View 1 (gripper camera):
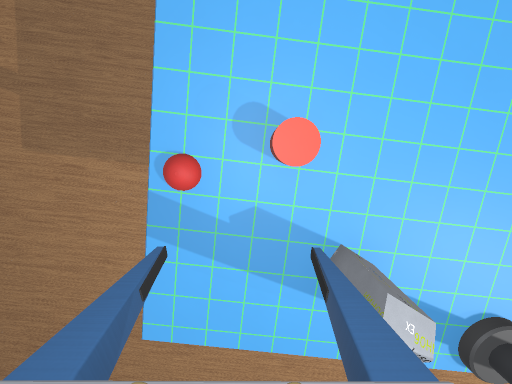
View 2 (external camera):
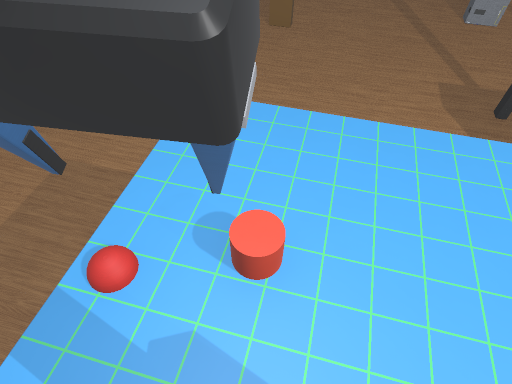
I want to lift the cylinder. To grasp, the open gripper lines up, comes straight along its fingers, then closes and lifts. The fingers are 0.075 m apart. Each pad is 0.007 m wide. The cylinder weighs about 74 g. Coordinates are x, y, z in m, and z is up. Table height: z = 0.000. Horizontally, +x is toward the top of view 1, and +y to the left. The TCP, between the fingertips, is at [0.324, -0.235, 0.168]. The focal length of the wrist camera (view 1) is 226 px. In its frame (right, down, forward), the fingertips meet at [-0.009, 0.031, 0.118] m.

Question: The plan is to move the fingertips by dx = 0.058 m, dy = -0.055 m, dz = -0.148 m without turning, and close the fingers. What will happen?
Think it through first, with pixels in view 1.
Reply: Open fingertips: [263, 146] and [329, 146]
Their height above the table: 0.021 m
Way in: clear.
The fingers overlap it by 0.023 m from their tips.
Width at the pads: 0.049 m
Once gripped, the pads press on it about 5° from head-on.
Weight: about 74 g
Center of mass: [293, 143]
The pads can hold that.
Answer: It's held firmly, and lifts cleanly.

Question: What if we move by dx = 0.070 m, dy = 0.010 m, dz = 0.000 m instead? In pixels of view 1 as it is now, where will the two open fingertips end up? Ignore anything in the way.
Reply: [134, 110] and [294, 112]

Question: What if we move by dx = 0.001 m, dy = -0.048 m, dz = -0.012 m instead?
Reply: [258, 240] and [389, 241]

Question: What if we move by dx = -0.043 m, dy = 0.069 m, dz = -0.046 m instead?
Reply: [102, 279] and [202, 280]

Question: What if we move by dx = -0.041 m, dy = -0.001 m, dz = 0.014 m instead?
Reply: [163, 342] and [316, 342]
